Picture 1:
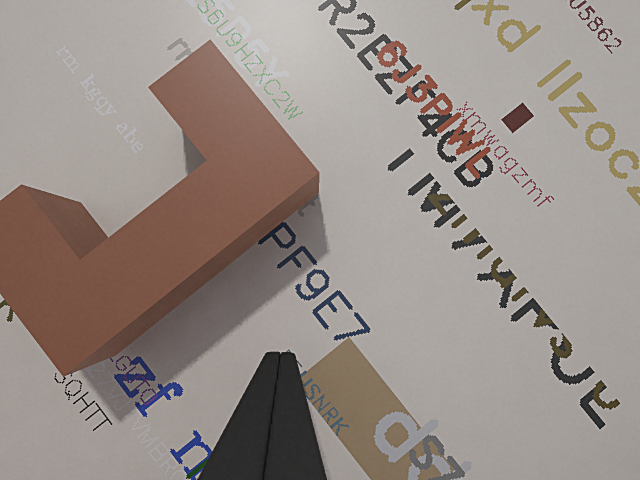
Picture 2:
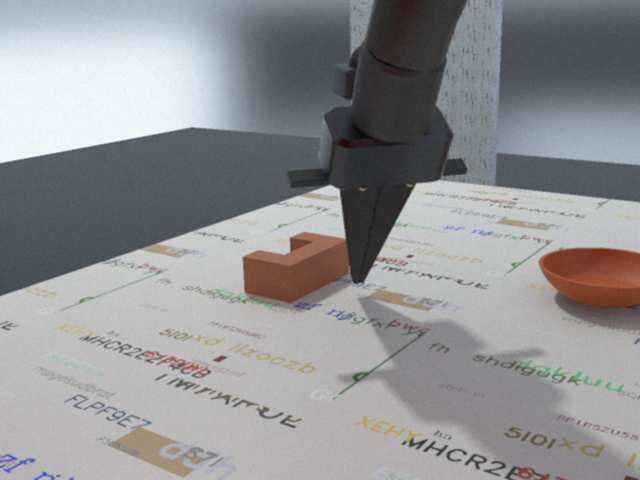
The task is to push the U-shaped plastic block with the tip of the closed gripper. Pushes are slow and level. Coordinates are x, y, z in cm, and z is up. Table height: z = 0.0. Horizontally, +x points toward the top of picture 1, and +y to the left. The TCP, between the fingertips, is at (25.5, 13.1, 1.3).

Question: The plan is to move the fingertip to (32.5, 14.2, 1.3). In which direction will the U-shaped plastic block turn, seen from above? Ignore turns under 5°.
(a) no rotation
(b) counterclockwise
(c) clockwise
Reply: b

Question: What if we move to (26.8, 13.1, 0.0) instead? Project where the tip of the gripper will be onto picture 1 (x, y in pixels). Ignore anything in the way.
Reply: (284, 313)
